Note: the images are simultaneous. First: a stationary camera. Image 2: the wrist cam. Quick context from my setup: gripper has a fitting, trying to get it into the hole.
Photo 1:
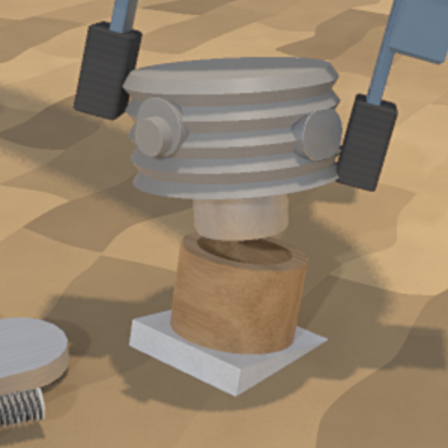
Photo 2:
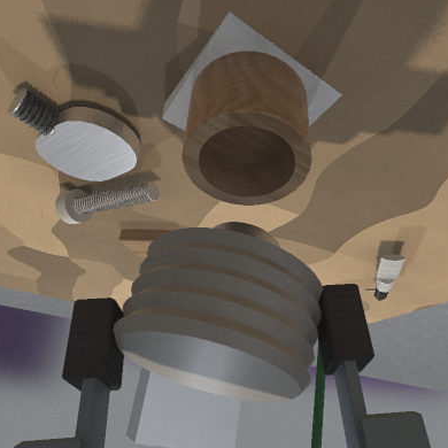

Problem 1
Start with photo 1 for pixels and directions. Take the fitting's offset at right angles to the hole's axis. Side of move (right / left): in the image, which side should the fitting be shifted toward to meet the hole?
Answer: Right
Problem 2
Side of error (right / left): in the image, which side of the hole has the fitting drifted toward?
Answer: Left
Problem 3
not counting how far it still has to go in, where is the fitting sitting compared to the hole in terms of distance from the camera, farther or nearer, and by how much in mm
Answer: nearer, 20.9 mm
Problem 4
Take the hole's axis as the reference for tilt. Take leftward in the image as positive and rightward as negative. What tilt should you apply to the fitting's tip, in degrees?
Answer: 12.0°
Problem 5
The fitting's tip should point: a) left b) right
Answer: a
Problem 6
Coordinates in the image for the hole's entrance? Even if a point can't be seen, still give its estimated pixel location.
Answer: (244, 248)
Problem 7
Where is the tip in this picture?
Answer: (242, 228)
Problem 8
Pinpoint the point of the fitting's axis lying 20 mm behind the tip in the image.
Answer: (236, 146)
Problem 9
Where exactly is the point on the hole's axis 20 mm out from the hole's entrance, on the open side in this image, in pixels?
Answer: (256, 174)
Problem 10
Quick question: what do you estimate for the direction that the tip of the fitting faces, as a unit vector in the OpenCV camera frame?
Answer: [0.03, 0.94, 0.34]
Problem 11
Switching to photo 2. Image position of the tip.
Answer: (245, 244)
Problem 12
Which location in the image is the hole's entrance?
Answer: (246, 165)
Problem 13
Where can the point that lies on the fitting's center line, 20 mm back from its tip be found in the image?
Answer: (227, 305)
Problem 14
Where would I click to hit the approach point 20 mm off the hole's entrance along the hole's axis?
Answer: (244, 227)
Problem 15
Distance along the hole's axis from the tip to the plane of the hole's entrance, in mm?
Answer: 11.1 mm
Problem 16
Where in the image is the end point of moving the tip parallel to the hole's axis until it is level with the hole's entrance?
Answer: (246, 214)
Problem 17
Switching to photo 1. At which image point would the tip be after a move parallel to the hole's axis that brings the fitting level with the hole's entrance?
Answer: (235, 271)
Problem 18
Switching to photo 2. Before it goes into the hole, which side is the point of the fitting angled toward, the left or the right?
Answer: It's angled toward the right.
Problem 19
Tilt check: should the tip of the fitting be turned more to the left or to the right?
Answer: left
